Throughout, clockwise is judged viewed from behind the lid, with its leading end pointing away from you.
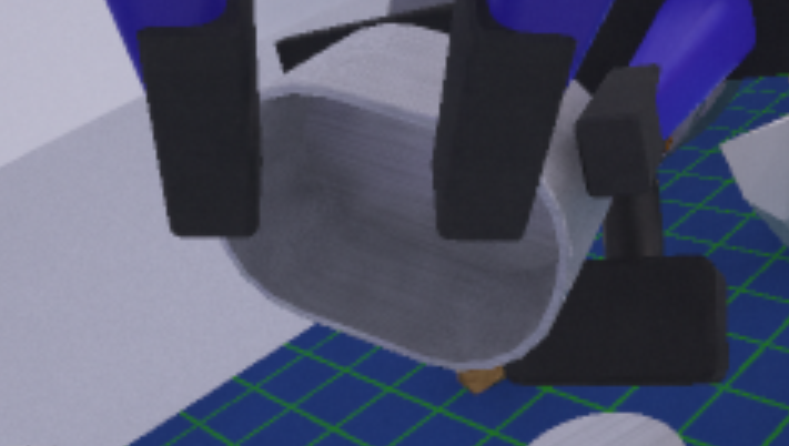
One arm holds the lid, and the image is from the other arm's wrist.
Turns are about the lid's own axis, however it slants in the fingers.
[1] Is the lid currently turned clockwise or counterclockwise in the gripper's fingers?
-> Counterclockwise
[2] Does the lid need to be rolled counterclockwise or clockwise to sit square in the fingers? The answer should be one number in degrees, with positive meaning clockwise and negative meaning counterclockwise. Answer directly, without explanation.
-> 25
